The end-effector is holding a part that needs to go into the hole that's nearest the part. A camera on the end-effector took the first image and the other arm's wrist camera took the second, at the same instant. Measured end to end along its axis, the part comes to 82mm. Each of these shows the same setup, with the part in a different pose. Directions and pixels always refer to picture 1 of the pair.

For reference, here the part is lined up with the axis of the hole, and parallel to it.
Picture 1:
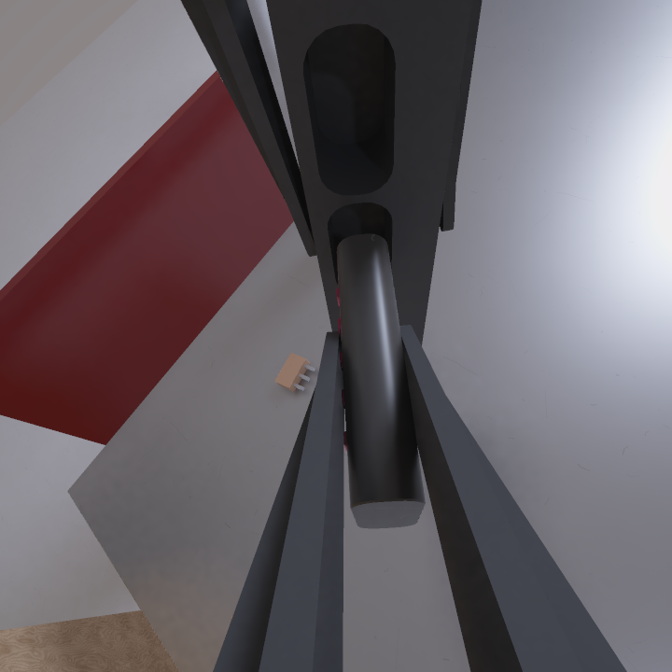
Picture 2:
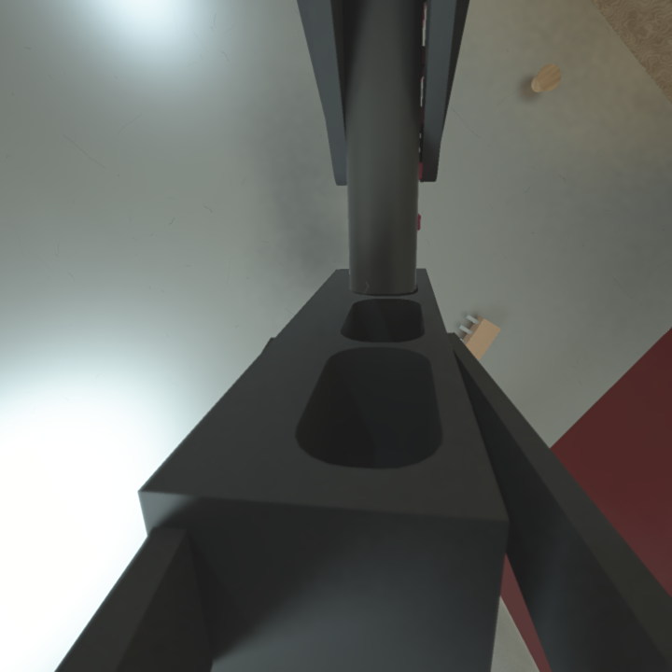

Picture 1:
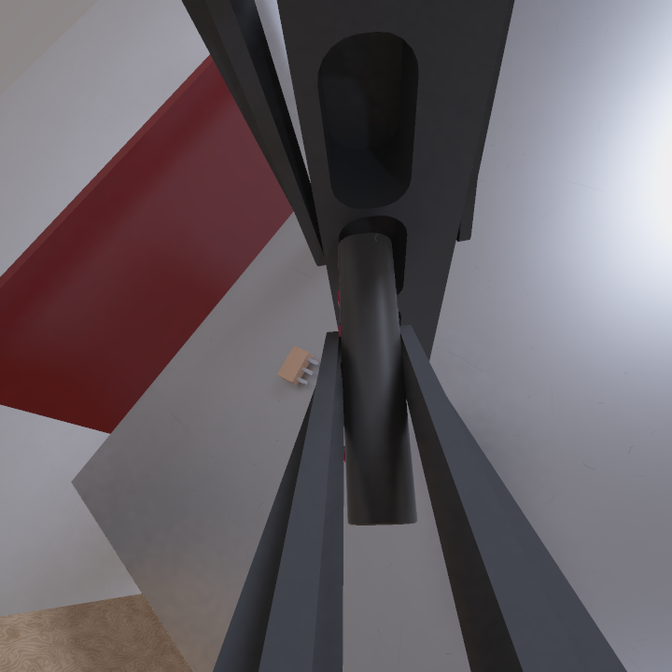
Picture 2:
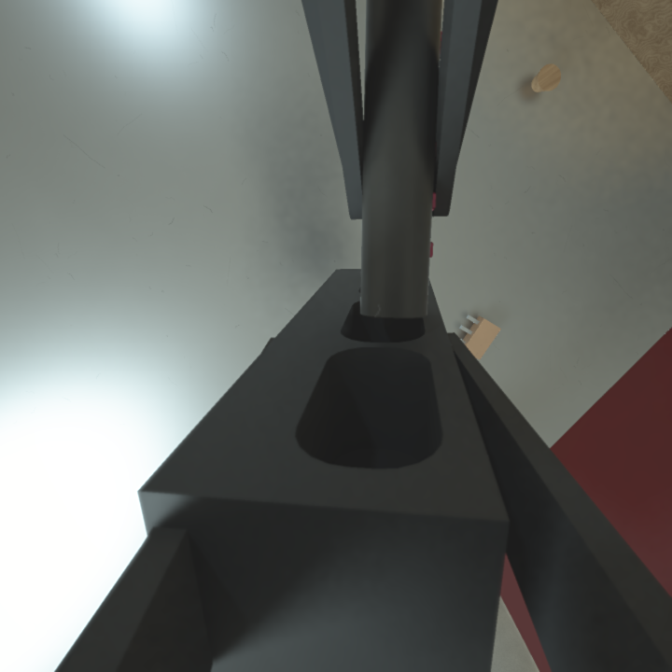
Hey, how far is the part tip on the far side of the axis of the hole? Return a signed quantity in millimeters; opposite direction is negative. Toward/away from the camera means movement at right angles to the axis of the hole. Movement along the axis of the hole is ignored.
-2.8
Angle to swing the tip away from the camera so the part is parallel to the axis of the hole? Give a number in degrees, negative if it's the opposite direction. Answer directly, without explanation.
8.1
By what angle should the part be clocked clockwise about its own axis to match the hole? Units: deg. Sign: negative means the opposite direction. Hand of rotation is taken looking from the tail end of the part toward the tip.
0.0
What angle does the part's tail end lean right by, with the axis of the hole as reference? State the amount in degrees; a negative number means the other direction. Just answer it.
-1.5
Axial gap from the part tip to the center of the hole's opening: 3.1 mm

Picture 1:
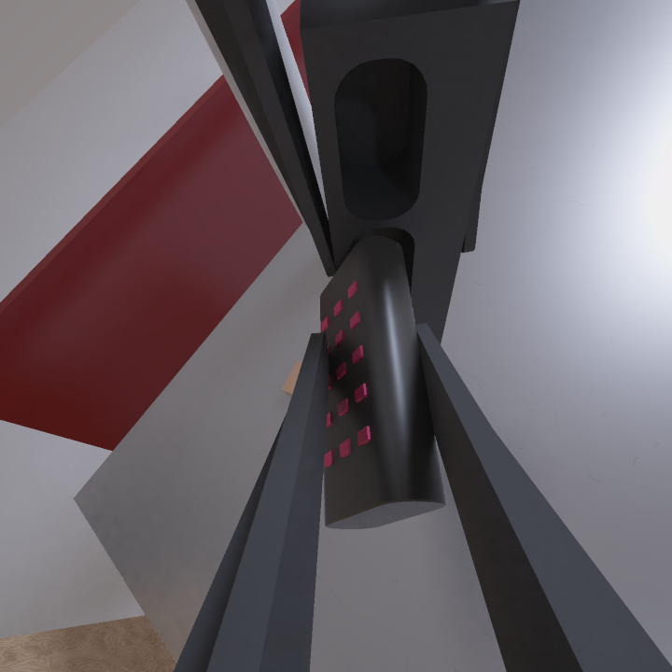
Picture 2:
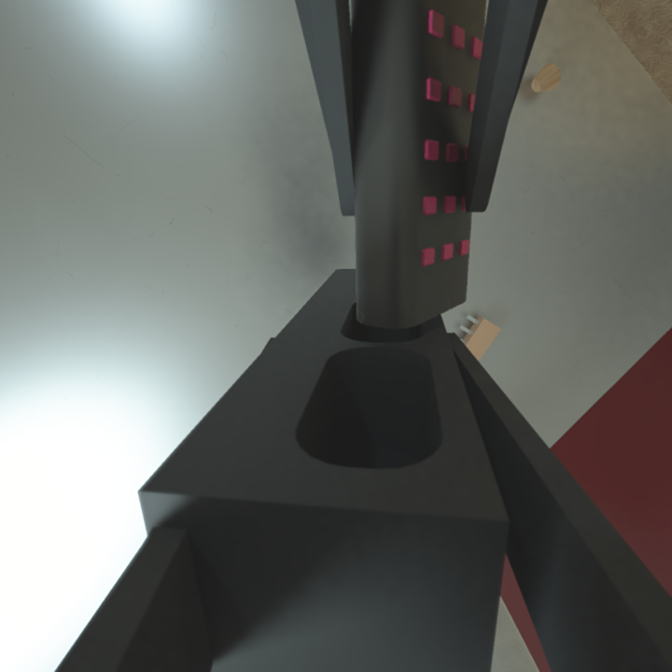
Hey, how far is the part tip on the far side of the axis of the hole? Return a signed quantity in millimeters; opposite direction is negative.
-5.0
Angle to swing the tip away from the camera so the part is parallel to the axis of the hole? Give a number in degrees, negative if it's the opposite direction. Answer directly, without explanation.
0.0
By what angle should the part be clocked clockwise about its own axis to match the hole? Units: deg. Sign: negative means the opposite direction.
-31.6
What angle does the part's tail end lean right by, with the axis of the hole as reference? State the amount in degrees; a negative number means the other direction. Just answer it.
0.0
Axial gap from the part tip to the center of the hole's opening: 3.5 mm

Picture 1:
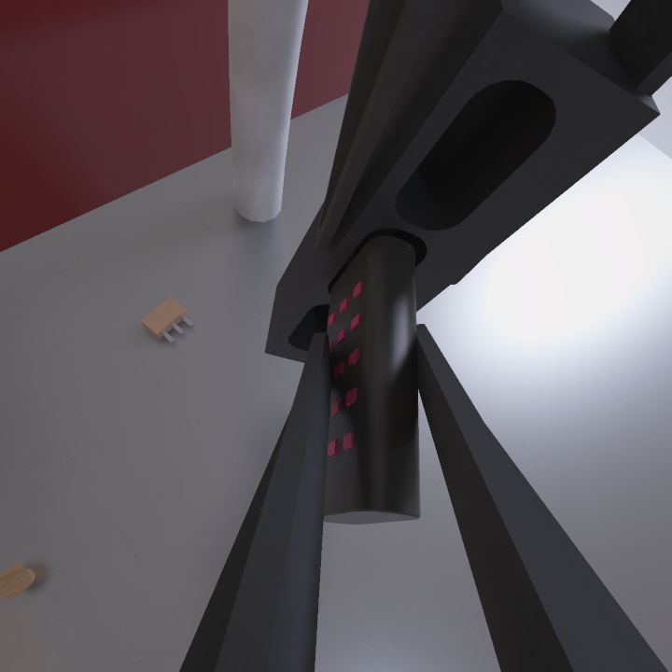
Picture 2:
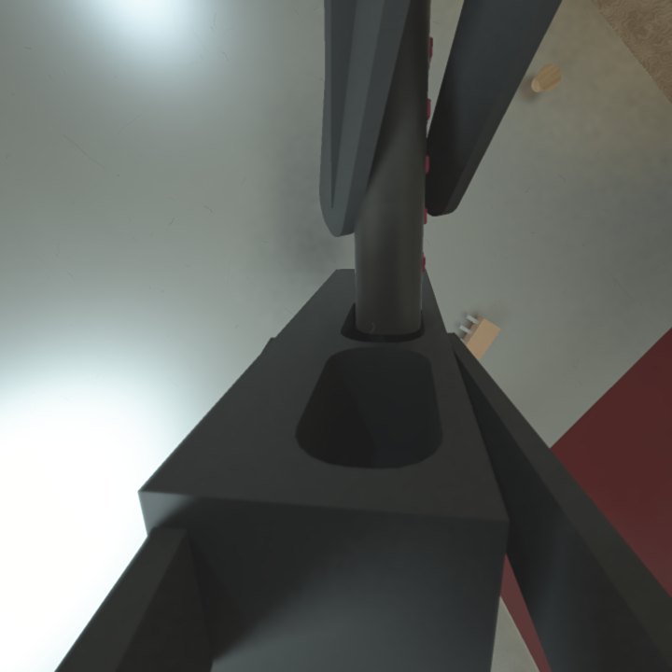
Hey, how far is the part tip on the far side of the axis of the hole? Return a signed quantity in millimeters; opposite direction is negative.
-0.7
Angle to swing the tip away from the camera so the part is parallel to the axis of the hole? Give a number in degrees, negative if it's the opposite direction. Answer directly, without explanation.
-0.2
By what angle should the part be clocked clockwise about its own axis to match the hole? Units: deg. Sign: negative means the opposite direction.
0.0
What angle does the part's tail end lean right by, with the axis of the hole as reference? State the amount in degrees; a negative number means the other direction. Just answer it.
0.1
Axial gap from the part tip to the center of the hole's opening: 1.0 mm

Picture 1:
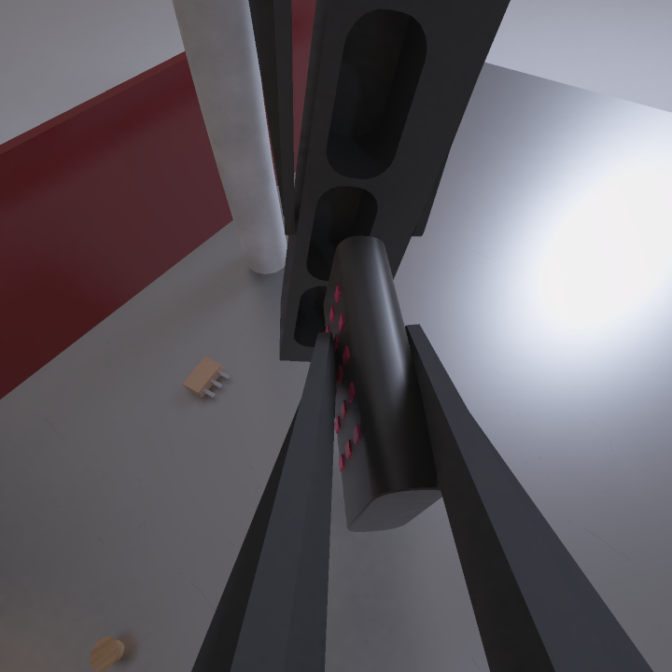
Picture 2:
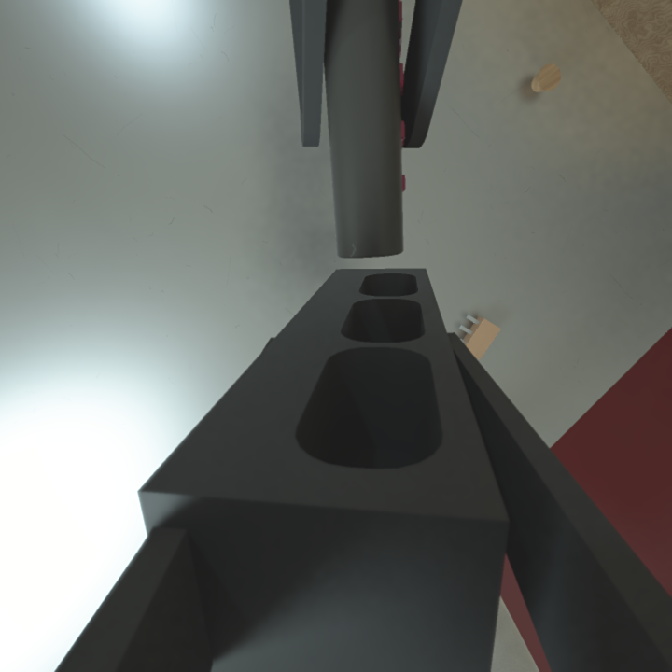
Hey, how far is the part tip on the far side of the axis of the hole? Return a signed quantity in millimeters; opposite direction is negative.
2.2
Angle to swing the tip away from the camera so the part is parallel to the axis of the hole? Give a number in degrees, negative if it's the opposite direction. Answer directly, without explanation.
0.9
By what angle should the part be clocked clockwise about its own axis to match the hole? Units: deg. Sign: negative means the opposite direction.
0.9
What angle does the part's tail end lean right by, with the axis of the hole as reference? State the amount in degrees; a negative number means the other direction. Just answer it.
1.9
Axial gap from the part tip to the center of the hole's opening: 20.6 mm
